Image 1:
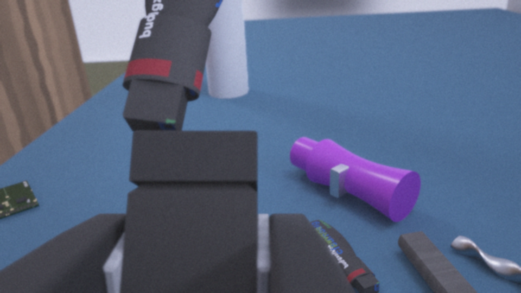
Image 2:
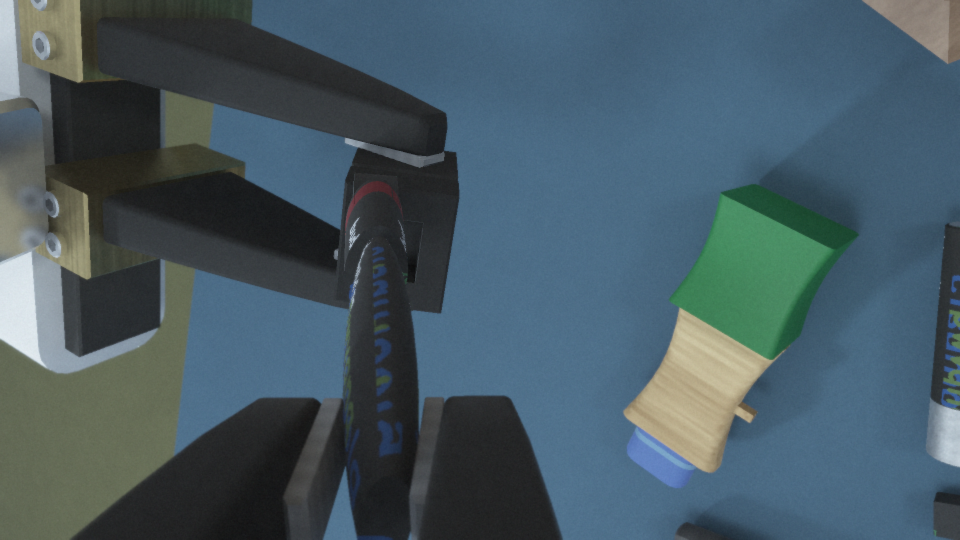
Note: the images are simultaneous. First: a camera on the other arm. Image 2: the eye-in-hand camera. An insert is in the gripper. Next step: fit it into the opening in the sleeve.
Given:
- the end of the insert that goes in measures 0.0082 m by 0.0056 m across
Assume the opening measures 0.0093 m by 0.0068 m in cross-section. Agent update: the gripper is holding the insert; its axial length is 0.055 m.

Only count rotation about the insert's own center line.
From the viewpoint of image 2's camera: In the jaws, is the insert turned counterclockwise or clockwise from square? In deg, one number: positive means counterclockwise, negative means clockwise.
-10
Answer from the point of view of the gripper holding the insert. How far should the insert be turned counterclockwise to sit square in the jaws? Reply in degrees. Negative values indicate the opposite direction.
10
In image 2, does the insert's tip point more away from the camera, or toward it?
Away
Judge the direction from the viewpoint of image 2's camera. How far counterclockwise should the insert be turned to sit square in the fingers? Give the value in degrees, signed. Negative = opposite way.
10
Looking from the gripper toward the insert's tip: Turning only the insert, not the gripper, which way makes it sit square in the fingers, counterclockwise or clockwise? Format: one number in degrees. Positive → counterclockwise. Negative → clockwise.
10
